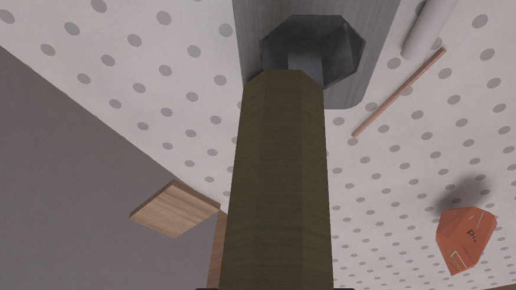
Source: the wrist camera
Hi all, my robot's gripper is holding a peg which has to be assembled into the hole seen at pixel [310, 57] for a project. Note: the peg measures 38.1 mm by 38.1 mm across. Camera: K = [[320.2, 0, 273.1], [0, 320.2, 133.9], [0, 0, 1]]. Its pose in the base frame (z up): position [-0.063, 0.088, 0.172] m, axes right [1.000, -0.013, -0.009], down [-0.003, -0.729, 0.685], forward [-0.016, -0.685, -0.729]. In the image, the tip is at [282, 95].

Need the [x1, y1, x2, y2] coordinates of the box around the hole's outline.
[261, 16, 361, 88]
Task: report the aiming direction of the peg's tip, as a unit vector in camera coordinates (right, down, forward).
[0.04, -0.84, 0.55]
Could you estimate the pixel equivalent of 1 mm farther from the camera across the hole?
1.6
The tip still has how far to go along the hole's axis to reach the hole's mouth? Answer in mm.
2 mm
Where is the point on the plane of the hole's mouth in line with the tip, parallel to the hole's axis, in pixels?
[282, 91]
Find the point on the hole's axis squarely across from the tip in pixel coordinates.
[310, 61]
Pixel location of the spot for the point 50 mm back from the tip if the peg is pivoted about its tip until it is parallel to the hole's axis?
[283, 189]
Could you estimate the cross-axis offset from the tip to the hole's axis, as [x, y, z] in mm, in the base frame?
[12.0, 23.2, 6.4]
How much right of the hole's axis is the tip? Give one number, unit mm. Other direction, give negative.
-14
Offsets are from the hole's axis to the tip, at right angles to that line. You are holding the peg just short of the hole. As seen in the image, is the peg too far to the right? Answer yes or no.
No
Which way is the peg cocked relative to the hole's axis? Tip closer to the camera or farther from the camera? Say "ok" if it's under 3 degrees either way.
ok
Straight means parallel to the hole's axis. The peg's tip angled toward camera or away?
away
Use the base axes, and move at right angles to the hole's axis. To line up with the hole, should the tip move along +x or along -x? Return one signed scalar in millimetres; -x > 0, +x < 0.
-12
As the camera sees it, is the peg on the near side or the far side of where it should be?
the far side
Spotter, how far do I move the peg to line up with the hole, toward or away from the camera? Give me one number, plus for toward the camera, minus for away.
+23 mm
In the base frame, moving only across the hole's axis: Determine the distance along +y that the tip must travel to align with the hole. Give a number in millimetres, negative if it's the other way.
23
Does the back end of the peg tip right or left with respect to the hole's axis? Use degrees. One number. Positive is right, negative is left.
-2
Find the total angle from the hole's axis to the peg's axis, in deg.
3 degrees
